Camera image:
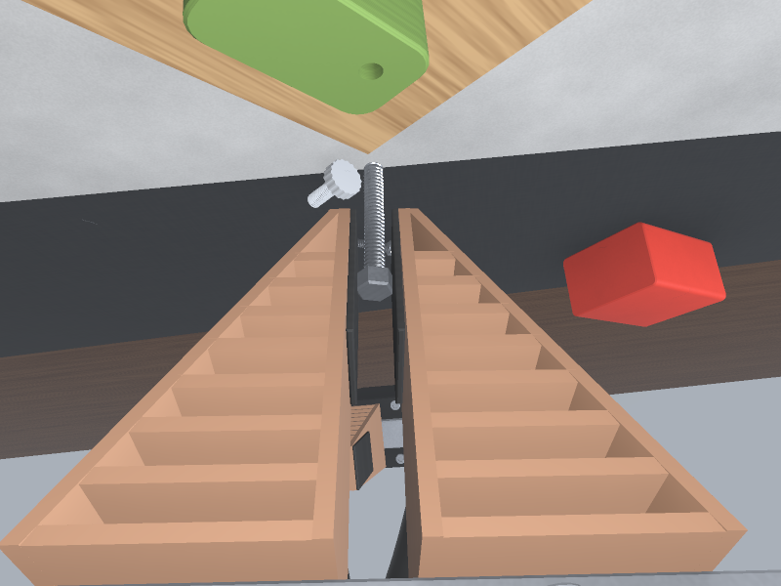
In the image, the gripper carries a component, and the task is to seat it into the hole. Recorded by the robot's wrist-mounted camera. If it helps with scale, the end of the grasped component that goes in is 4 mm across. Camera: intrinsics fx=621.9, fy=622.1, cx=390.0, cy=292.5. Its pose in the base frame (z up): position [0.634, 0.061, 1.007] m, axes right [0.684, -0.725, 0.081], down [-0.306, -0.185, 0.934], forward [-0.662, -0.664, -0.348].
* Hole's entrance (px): (370, 71)
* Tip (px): (373, 168)
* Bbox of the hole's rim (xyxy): [358, 62, 383, 80]
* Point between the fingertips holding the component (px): (374, 247)
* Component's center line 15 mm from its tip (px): (374, 226)
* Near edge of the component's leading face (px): (373, 161)
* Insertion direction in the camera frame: [-0.08, -0.93, 0.35]
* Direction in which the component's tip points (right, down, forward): [-0.02, -0.85, 0.53]
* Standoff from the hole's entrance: 20 mm
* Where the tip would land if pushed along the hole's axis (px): (366, 86)
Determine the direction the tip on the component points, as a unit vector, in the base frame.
[-0.11, -0.18, -0.98]
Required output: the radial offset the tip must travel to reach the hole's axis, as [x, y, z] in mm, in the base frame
[4.0, 2.4, 0.0]
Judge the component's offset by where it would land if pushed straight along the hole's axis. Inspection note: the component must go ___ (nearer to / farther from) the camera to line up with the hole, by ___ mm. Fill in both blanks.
Nearer to, 5 mm
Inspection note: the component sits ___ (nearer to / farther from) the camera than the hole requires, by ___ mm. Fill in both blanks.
Farther from, 5 mm
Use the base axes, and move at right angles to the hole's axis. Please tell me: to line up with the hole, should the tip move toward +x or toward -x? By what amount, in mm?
4 mm +x
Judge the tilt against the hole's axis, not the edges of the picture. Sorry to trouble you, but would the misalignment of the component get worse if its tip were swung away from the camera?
Yes
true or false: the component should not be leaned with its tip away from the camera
true
